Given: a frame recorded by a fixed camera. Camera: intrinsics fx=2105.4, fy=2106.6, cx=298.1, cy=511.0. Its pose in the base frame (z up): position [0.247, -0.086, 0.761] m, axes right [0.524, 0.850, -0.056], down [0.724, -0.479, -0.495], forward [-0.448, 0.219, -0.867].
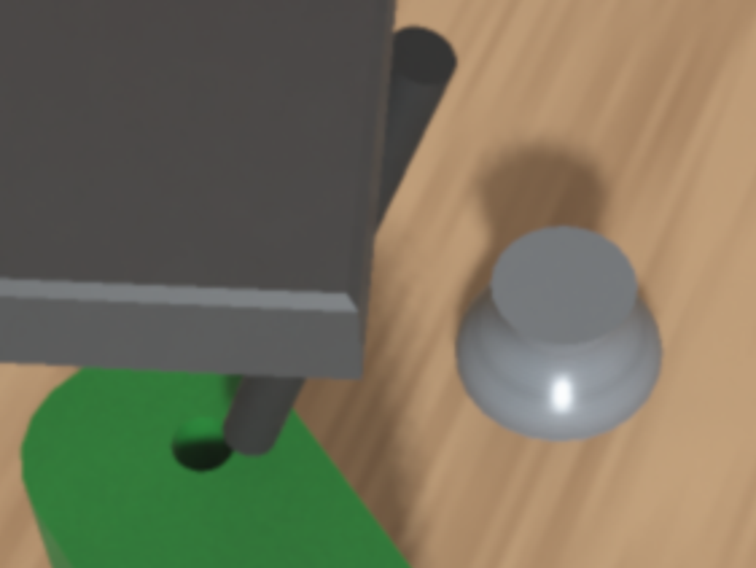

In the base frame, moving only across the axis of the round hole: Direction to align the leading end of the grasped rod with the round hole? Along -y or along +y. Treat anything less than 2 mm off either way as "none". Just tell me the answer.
-y
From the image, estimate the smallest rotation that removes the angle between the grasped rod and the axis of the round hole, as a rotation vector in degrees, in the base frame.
[14, -11, 0]
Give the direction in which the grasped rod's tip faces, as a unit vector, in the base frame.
[-0.18, -0.24, -0.95]
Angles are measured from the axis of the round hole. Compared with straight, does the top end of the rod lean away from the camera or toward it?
toward
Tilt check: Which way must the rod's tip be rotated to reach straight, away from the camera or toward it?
The tip must be rotated 4° toward the camera.
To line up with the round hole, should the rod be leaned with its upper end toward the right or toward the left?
Its upper end should be leaned toward the left.
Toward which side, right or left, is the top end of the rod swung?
right
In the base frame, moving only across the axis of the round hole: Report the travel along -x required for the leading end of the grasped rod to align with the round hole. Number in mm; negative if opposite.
+3.5
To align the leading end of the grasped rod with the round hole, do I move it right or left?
Left
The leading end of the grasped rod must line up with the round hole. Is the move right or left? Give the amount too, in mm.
Left, 4.8 mm
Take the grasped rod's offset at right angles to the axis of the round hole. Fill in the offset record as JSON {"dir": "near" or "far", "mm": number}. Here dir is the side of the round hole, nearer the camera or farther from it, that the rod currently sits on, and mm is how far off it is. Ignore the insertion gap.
{"dir": "near", "mm": 1.8}
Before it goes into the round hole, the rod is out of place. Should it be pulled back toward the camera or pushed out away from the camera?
Pushed out
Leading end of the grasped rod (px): [249, 431]
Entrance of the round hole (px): [203, 444]
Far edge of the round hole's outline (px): [199, 417]
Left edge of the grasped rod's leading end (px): [222, 432]
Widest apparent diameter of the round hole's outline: 64 px
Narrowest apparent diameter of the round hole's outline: 54 px
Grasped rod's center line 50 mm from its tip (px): [391, 121]
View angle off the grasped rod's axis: 32°
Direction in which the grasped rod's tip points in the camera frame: [-0.24, 0.46, 0.86]
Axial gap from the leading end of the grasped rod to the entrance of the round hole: 3.8 mm
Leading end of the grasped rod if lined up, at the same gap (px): [199, 424]
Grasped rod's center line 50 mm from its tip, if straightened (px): [201, 94]
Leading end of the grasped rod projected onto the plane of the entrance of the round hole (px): [252, 451]
